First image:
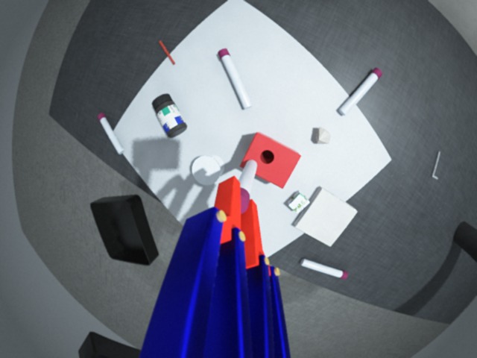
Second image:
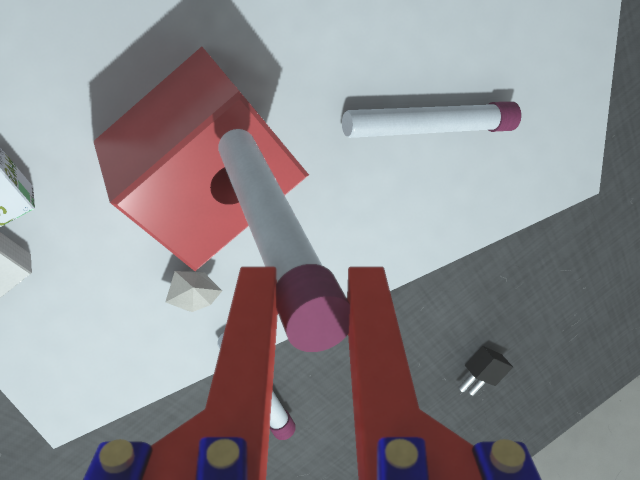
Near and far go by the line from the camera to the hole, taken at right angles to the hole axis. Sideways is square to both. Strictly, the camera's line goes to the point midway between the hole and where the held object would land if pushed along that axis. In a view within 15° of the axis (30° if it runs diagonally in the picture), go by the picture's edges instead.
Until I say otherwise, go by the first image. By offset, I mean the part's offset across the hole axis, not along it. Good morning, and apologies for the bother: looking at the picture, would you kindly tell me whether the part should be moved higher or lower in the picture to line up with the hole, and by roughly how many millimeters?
Higher, by 8.3 mm
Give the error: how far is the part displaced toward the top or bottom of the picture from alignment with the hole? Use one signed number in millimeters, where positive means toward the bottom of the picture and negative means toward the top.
+8.3 mm
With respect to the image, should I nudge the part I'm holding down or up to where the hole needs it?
up
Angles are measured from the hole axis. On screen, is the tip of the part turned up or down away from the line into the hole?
up
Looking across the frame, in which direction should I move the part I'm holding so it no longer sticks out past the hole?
To the right.
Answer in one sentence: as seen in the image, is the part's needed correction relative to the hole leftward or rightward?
Its needed correction is rightward.
